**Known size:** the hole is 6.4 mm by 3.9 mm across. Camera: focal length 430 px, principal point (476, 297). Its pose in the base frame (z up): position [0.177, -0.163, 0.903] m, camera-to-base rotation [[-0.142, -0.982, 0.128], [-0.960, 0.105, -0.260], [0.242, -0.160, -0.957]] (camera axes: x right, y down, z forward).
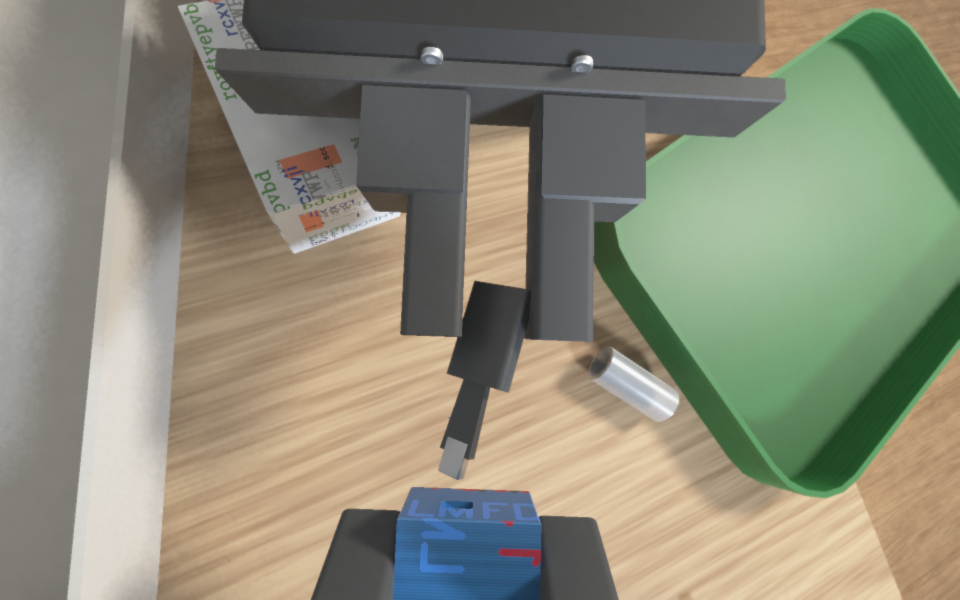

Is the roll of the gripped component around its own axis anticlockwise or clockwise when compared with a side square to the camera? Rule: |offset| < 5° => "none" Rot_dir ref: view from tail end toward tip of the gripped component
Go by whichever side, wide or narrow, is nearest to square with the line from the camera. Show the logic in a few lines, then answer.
Across its tip, its midline runs from (440, 470) to (460, 479)
Square to the camera, that would run from (438, 471) to (462, 478)
So it's rolled about 29° clockwise
Final answer: Clockwise

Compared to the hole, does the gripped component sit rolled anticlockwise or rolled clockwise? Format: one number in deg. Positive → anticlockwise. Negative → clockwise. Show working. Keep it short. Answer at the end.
Across its tip, its midline runs from (440, 470) to (460, 479)
Matched to the hole, that would run from (438, 471) to (462, 478)
So it's rolled about 30° clockwise
Final answer: -30

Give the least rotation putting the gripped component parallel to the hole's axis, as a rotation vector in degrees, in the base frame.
[-1, -1, 15]

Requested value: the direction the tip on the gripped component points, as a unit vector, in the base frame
[-0.91, 0.41, -0.06]

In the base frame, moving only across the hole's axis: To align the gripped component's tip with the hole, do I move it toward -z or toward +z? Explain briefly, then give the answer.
Move to the right ≈ 1.8 mm, along [-0.18, -0.96, 0.20]
Move away from the viewer ≈ -7.9 mm, along [0.04, -0.21, -0.98]
z: 1.8 × 0.2 + -7.9 × -0.98 = 8.1 mm
Final answer: +z

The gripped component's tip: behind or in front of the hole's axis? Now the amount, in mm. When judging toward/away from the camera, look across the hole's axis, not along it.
7.9 mm behind

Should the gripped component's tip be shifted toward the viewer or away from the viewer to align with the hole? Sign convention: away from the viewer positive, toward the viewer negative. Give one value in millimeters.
-7.9

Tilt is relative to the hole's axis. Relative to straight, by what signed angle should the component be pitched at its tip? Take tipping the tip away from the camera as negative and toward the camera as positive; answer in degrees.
-4°

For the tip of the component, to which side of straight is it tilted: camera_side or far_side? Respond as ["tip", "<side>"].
["tip", "camera_side"]

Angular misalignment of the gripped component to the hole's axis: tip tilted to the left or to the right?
Left

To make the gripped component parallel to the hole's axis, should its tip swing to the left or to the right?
Right

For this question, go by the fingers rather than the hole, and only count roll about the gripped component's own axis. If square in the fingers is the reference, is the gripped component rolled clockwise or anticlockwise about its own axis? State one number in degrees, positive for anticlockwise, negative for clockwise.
-31
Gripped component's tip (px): (450, 474)
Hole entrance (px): (457, 504)
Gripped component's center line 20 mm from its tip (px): (475, 388)
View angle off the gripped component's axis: 77°
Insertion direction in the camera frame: [-0.04, 1.00, -0.09]
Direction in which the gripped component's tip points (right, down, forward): [-0.28, 0.95, -0.16]
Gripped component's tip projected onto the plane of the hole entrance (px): (449, 490)
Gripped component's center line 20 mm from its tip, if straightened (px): (454, 385)
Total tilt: 15°
